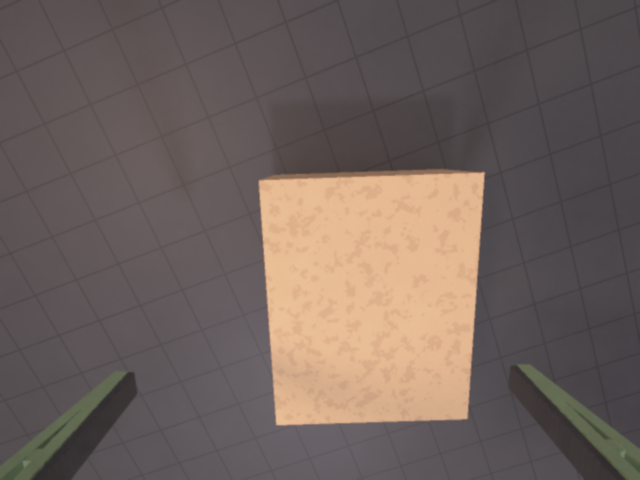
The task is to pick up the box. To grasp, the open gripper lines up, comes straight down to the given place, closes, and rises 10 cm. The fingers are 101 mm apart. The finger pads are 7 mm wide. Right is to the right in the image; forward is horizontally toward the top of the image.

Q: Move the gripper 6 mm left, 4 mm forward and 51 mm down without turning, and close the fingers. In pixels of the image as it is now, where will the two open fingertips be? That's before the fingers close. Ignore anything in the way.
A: (184, 296) and (429, 292)

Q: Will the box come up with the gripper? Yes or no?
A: No

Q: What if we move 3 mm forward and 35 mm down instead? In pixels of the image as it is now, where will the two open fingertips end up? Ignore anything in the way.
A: (184, 316) and (458, 311)
